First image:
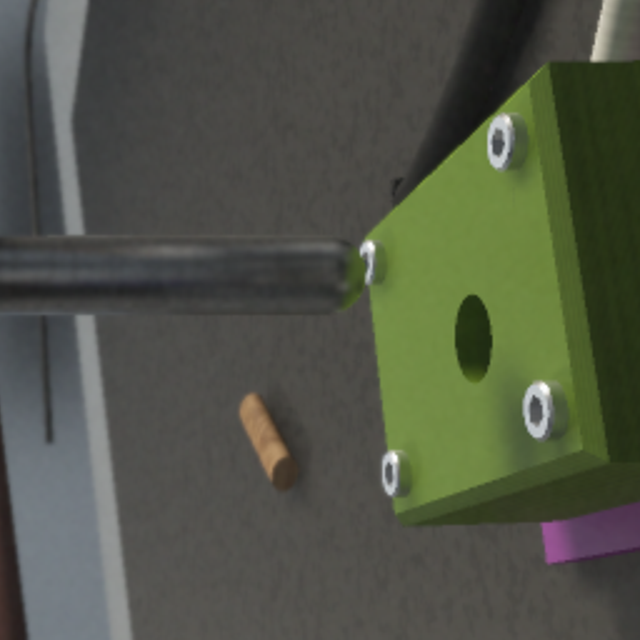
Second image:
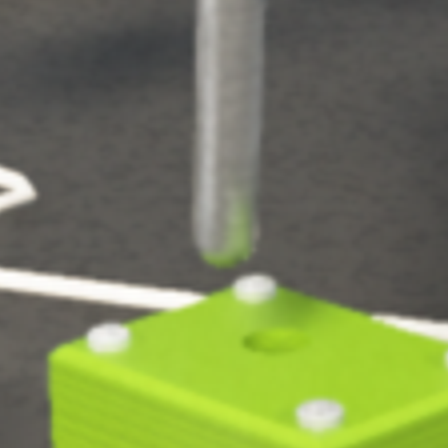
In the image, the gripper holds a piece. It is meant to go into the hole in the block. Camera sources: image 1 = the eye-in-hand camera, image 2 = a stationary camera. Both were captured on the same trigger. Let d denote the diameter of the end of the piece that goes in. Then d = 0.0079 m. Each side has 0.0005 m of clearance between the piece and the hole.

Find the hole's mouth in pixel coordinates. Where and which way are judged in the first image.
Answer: [472, 338]
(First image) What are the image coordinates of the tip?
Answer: [365, 274]
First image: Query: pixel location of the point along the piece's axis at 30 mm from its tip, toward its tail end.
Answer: [60, 275]
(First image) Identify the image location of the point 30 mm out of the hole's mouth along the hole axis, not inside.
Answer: [175, 346]
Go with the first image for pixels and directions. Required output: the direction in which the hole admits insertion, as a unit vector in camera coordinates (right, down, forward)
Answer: [1.00, -0.02, 0.07]
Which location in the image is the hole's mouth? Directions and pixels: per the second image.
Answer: [276, 341]
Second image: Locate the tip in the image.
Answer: [224, 262]
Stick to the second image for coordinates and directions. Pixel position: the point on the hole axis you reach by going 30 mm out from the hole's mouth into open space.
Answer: [274, 105]
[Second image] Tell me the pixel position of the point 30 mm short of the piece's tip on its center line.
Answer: [230, 29]
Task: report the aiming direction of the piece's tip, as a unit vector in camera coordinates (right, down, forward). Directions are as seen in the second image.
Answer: [0.03, 0.80, 0.60]
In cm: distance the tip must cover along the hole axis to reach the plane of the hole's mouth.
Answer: 1.12 cm
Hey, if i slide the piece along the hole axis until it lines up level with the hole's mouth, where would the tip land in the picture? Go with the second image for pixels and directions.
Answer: [226, 348]
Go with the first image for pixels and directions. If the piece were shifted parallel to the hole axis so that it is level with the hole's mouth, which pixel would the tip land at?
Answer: [475, 272]
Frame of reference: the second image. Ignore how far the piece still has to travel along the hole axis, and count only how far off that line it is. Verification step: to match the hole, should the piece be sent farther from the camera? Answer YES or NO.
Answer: YES
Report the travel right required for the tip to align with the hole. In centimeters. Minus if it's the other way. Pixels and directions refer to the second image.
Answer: 0.63
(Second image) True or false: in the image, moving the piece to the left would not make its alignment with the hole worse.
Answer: False
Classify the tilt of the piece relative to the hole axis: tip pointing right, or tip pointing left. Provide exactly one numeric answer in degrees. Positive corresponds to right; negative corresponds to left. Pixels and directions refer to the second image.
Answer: -2.3
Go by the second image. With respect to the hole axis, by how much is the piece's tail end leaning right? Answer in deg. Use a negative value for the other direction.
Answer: 2.3
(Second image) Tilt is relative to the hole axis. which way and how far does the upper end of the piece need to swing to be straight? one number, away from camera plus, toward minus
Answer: +7.3°
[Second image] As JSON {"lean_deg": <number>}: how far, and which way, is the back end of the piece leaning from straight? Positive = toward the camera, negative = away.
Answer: {"lean_deg": 7.3}
